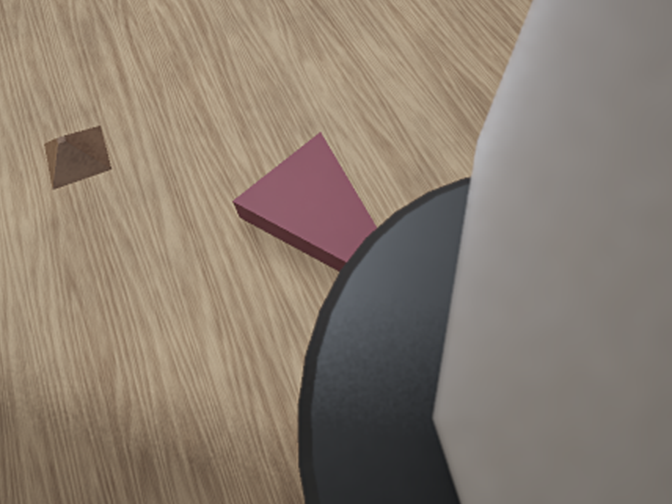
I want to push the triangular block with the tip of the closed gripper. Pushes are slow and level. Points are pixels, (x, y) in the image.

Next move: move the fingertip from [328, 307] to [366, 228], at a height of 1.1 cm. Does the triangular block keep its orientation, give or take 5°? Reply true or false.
false
